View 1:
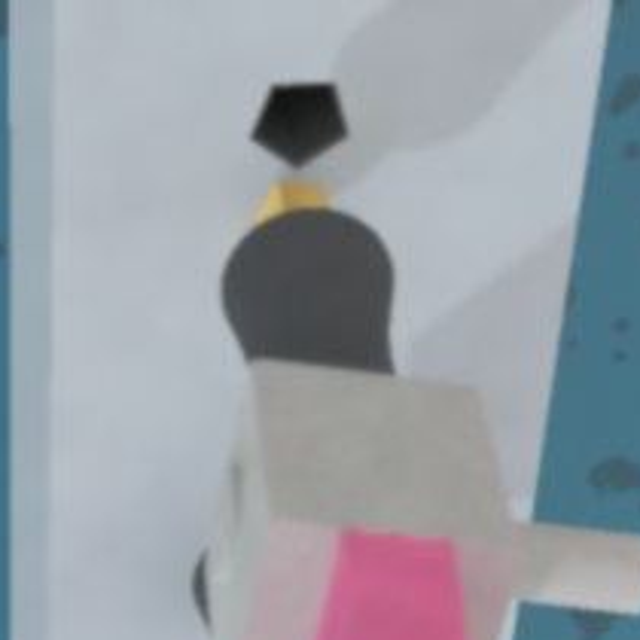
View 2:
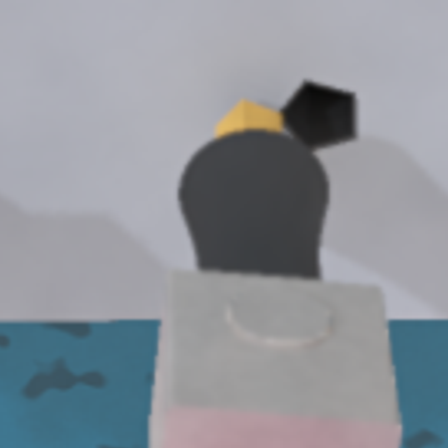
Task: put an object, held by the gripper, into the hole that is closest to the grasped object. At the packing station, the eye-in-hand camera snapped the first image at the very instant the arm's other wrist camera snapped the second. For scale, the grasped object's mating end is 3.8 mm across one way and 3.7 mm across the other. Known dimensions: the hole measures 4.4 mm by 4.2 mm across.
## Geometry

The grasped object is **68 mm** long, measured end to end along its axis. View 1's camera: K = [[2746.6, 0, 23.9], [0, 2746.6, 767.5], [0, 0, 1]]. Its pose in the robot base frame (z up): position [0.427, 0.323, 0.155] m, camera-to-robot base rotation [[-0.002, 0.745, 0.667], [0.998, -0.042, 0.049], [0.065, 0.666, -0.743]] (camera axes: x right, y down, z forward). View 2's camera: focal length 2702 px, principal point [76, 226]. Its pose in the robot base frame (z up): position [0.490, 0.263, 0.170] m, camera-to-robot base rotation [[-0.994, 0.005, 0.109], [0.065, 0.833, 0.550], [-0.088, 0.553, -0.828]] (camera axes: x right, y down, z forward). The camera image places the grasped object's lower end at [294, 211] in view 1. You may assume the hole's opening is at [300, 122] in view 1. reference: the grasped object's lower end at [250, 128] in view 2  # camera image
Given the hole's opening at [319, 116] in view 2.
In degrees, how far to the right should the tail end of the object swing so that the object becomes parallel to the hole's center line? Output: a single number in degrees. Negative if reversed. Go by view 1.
2.4
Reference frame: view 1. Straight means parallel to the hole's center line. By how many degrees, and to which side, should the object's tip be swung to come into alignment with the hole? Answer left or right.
2.4 degrees, left
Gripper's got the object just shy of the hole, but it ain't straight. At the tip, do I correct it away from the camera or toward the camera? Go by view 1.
Toward
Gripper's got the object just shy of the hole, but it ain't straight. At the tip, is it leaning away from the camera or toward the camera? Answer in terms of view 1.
Away
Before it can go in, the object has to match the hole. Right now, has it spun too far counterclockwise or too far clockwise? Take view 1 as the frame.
clockwise
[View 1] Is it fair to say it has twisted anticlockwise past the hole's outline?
No
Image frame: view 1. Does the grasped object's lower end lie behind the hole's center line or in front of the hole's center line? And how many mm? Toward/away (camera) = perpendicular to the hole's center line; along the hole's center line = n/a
4 mm behind
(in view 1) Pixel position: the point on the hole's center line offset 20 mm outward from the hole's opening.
[364, 348]
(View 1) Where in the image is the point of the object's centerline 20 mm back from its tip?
[330, 421]
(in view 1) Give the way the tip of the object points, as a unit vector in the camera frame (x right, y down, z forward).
[0.00, -0.62, 0.79]
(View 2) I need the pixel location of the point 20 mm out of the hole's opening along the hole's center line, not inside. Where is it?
[314, 317]
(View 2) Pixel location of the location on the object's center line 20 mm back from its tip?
[261, 309]
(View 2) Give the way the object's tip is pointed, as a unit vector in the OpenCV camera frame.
[0.03, -0.50, 0.87]
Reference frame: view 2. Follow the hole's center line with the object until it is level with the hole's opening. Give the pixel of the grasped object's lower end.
[250, 113]
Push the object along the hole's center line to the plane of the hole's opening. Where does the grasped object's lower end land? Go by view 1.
[290, 194]
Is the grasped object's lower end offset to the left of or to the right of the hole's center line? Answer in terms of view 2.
left
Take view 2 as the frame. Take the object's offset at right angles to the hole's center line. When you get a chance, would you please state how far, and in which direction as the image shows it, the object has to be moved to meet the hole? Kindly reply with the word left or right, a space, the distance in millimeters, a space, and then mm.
right 4 mm
